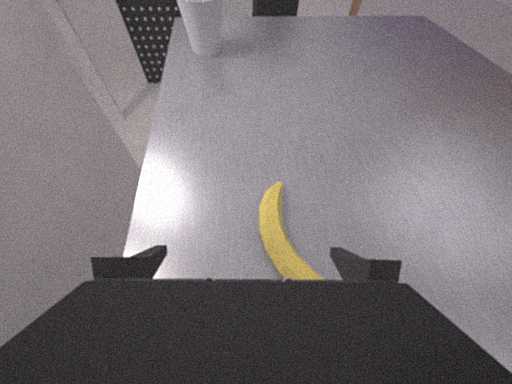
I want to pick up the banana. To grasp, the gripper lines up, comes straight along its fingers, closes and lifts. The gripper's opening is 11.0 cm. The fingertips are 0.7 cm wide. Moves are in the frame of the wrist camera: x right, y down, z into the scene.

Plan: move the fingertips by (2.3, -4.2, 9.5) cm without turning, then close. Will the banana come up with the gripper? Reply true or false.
false

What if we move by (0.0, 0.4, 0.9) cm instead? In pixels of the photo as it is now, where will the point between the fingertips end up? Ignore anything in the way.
(249, 252)

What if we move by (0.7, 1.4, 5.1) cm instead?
(258, 250)
